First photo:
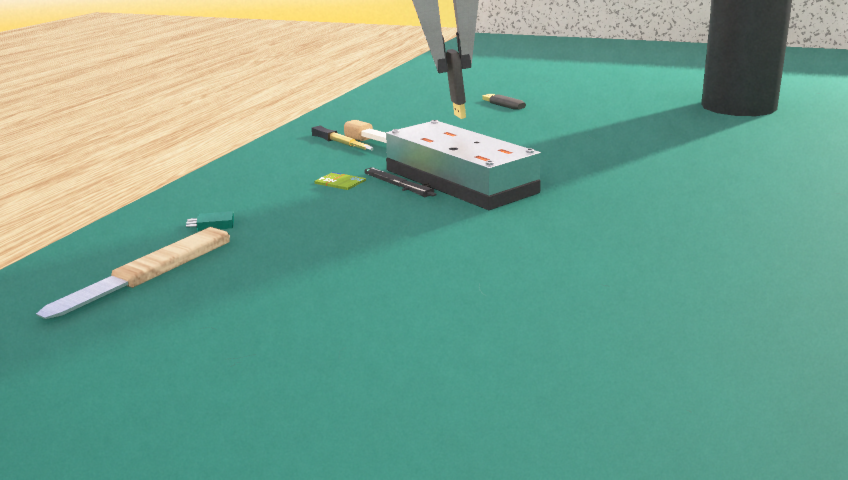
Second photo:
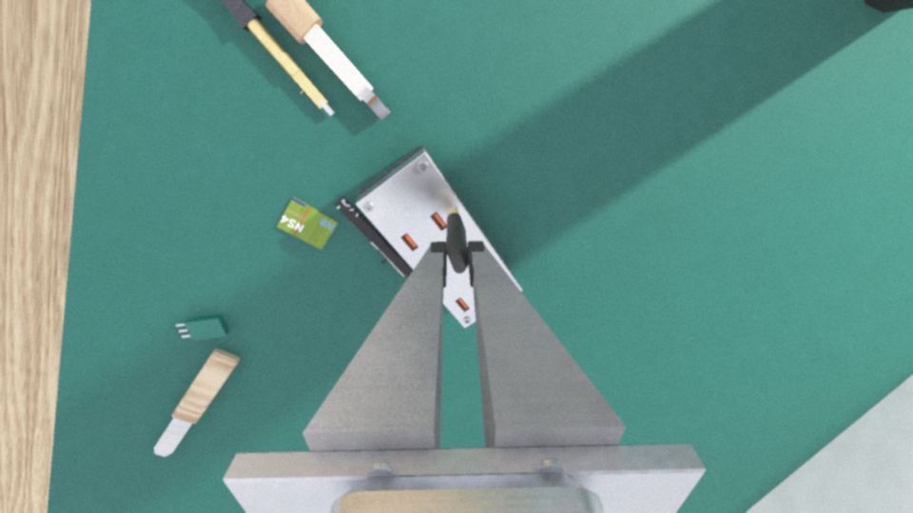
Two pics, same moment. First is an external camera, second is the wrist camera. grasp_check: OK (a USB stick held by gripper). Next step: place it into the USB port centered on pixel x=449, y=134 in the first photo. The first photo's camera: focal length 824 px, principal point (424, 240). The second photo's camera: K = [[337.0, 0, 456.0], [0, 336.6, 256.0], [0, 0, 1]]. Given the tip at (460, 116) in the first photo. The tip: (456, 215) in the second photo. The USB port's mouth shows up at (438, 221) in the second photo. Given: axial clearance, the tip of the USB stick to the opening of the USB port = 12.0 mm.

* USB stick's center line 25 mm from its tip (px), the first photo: (456, 85)
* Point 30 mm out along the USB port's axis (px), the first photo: (449, 96)
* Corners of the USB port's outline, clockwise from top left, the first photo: (442, 133), (447, 131), (457, 135), (452, 136)
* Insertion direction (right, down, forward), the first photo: [0.02, 0.92, 0.40]
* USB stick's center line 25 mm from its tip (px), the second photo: (456, 235)
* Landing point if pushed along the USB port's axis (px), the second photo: (453, 209)
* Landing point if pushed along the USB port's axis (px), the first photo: (460, 131)
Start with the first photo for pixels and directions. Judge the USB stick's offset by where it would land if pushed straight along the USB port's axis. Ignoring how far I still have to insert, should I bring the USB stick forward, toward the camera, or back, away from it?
I should bring it forward.
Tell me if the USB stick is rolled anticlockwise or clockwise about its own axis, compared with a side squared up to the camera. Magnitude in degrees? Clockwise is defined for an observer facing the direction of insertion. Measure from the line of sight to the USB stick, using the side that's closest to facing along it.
Unclear from this view: probably between 13° anticlockwise and 44° anticlockwise. I'd look again from closer, or from another side.
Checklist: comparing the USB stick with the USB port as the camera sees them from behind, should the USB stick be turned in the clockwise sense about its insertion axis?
No
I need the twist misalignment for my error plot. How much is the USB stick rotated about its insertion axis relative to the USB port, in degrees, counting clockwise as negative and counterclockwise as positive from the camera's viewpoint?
-15°
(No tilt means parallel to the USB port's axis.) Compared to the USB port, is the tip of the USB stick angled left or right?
Right.
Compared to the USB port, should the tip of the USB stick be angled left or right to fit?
Left.
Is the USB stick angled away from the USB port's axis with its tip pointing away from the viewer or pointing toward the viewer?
Away
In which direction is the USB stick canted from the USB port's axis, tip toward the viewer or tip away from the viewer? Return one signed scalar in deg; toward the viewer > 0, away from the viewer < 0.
-7
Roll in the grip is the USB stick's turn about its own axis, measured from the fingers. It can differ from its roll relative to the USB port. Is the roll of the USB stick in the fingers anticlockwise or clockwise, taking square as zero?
Anticlockwise
